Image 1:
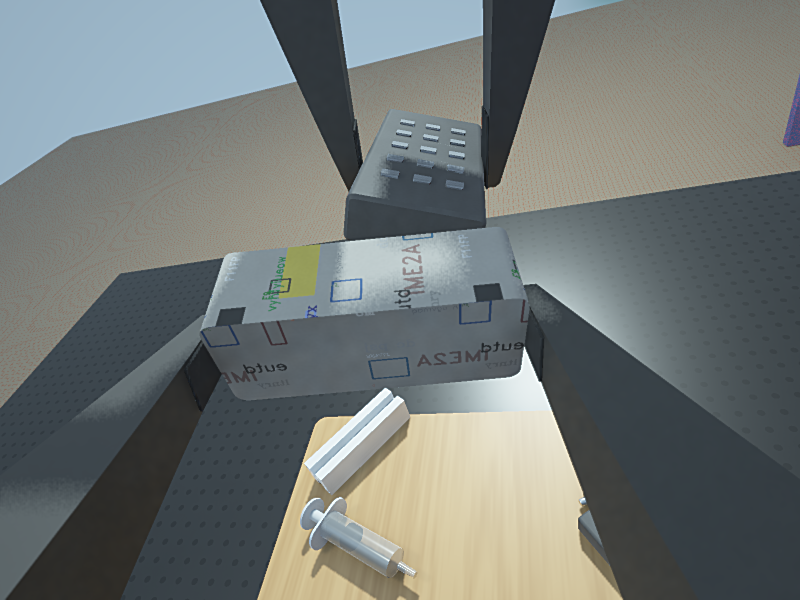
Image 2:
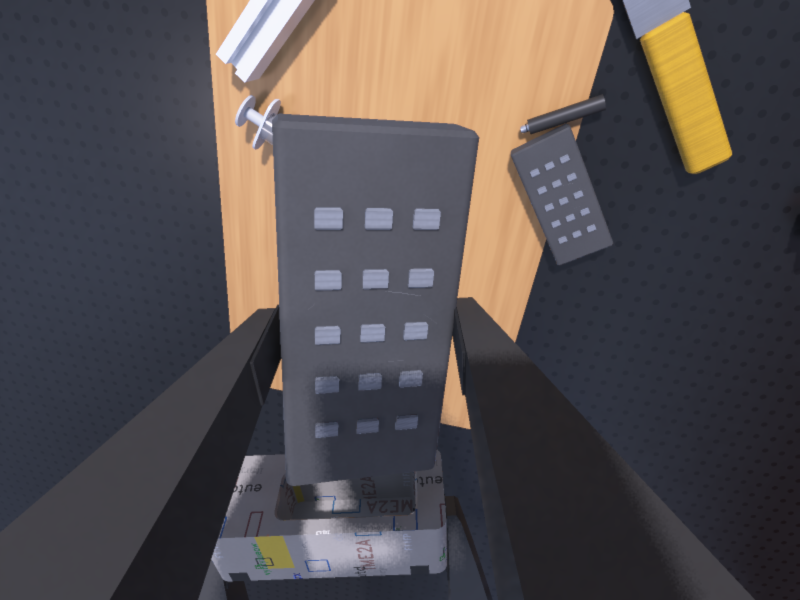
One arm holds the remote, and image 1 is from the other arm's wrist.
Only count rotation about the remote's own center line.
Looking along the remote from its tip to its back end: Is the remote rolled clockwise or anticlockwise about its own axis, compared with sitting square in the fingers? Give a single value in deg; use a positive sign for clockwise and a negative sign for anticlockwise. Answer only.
13.5

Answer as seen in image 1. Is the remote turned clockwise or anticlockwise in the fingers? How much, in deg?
Clockwise, 13.5°

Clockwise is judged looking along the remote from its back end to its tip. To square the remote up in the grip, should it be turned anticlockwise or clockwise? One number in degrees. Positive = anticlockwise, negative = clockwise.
-13.5
